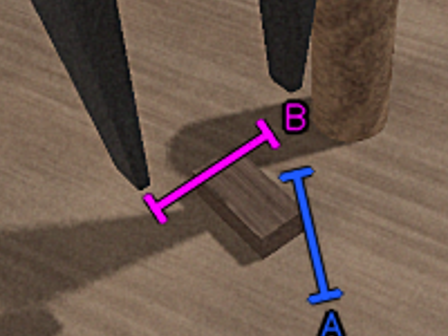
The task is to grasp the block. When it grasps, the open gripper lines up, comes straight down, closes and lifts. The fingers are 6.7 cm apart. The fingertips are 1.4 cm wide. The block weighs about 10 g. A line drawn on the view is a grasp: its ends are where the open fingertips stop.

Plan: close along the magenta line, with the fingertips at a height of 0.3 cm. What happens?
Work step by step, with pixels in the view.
Open fingertips: [155, 208] and [268, 134]
Way in: clear.
The fingers overlap it by 1.2 cm from their tips.
Width at the pads: 2.3 cm
Once gripped, the pads press on it head-on.
Weight: about 10 g
Center of mass: [248, 201], 2.4 cm horizontally from the middle of where it's gripped
The pads can hold that.
Answer: It's held firmly, and lifts cleanly.
